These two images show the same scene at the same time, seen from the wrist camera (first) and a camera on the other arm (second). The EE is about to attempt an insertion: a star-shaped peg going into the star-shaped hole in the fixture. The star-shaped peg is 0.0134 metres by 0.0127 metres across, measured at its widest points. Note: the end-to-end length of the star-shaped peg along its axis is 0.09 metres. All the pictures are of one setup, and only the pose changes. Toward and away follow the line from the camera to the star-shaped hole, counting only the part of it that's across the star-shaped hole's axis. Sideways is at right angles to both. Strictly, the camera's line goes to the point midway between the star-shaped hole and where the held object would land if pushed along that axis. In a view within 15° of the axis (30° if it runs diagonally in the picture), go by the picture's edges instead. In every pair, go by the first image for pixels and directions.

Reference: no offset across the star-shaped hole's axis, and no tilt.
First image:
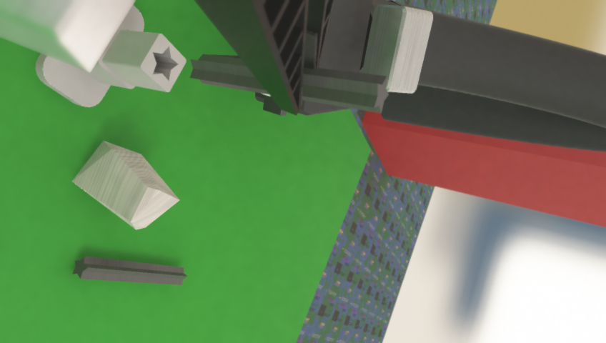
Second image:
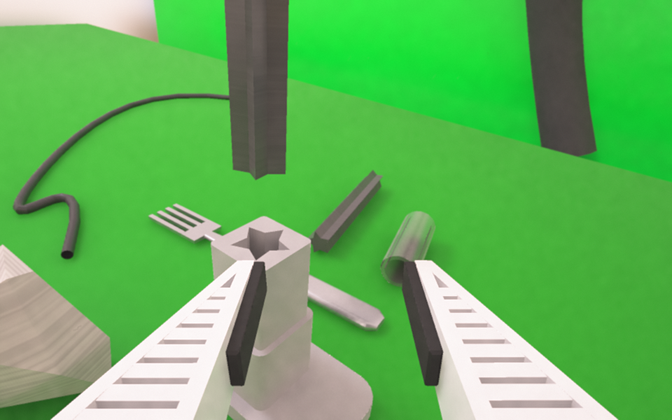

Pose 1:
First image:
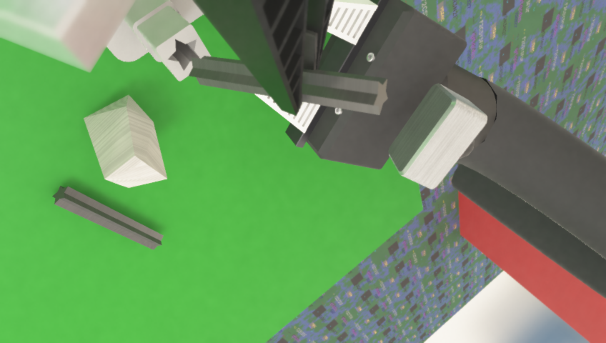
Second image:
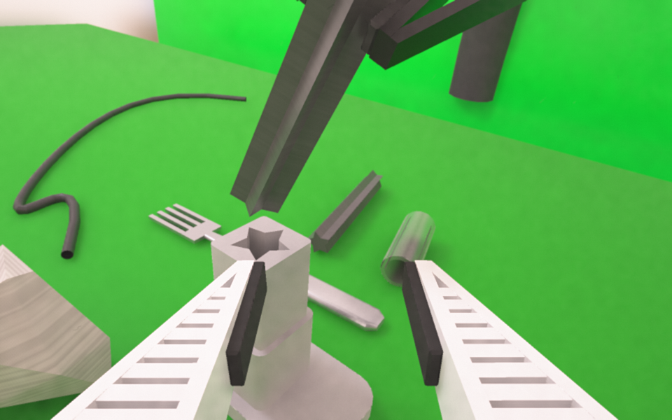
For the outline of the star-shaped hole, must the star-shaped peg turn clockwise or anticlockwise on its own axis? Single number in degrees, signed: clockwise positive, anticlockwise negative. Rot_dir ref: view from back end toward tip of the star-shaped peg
-1
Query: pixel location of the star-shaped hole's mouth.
x=185, y=53
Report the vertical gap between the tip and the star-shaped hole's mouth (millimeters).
15 mm
